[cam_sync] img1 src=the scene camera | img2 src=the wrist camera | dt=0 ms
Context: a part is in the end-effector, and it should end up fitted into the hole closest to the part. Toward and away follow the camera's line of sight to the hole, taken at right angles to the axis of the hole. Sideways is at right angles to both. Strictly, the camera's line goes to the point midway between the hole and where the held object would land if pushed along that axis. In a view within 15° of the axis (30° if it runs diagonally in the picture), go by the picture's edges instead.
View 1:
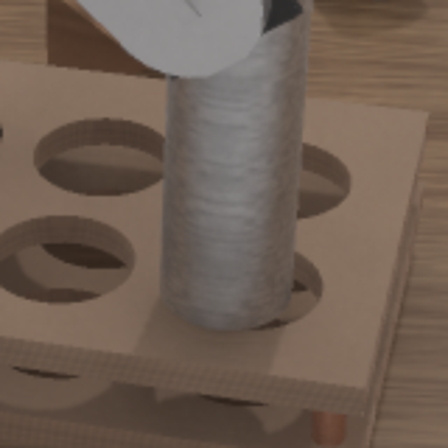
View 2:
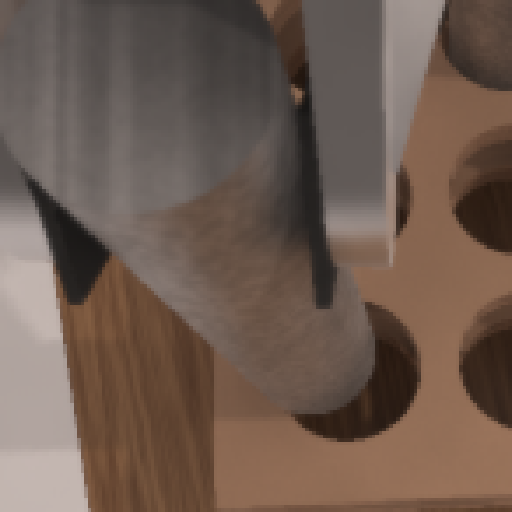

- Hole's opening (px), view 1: [246, 283]
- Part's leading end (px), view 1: [225, 288]
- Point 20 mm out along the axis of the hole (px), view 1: [250, 173]
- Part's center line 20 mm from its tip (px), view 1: [231, 179]
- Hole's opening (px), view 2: [347, 369]
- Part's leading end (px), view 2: [312, 351]
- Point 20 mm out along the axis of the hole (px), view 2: [333, 330]
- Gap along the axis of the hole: 2.5 mm
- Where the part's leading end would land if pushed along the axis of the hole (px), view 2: [314, 356]
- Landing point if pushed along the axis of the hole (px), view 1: [225, 301]

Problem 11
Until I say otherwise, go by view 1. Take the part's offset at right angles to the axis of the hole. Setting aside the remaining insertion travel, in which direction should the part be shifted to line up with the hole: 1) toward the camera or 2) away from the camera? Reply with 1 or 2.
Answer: 2

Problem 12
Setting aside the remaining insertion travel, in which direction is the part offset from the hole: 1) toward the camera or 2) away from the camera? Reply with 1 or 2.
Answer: 1

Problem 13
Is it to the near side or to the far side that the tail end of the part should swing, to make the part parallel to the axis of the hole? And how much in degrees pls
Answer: 1.8 degrees to the far side

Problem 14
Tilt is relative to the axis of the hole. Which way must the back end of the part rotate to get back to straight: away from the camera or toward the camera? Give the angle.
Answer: Away from the camera, 1.8°
